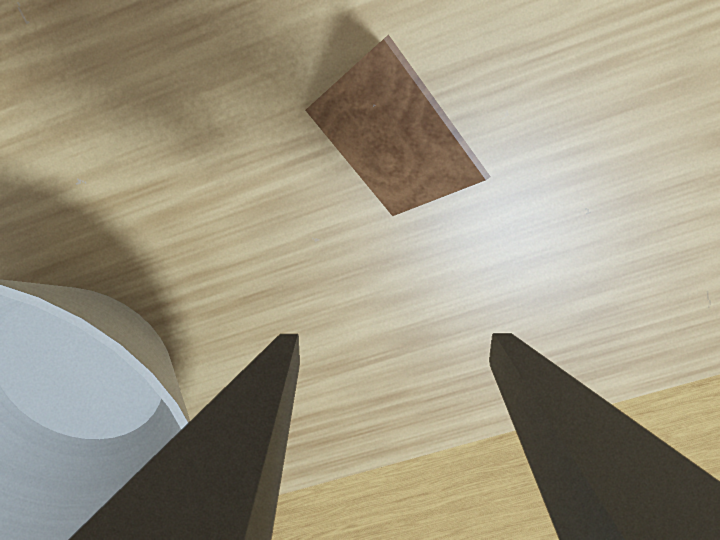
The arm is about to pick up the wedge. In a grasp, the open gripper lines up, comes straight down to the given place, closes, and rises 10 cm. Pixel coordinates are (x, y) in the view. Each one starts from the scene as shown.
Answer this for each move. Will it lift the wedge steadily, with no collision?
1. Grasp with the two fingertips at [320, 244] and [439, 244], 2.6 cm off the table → No
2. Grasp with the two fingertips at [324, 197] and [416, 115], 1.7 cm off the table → No
